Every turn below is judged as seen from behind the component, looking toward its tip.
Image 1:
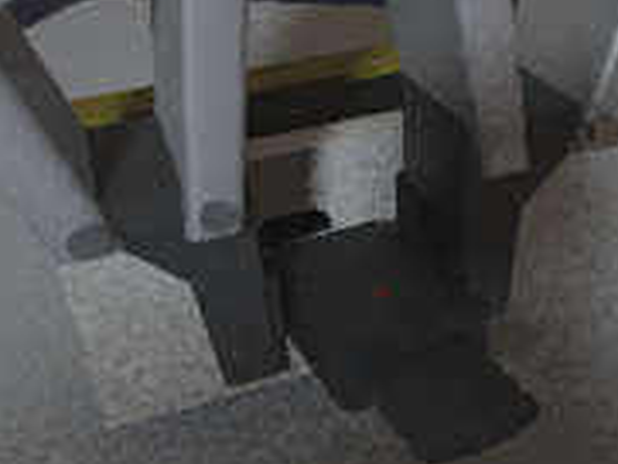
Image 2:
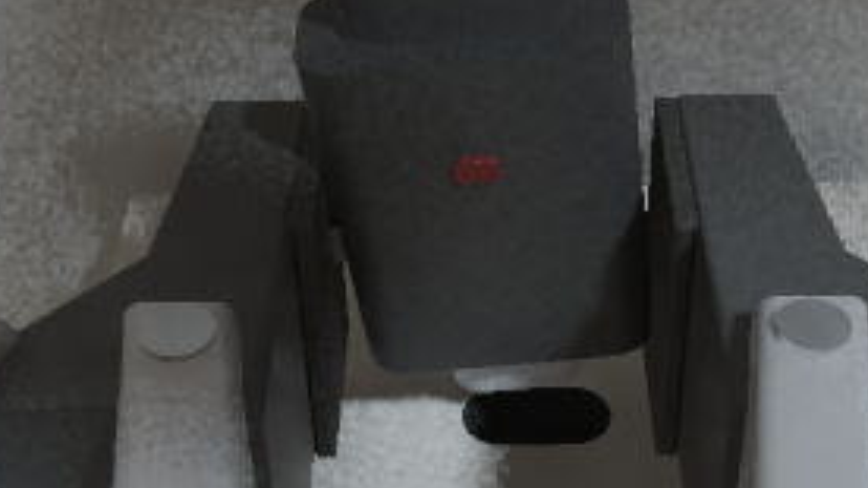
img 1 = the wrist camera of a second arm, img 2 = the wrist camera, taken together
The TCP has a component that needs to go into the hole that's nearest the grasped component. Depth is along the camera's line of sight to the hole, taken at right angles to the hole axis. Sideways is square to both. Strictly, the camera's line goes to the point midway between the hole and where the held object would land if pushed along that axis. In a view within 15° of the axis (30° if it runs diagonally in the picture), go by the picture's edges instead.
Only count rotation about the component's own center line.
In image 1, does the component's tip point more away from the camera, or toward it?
Away

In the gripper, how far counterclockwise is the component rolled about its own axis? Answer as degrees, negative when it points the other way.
0
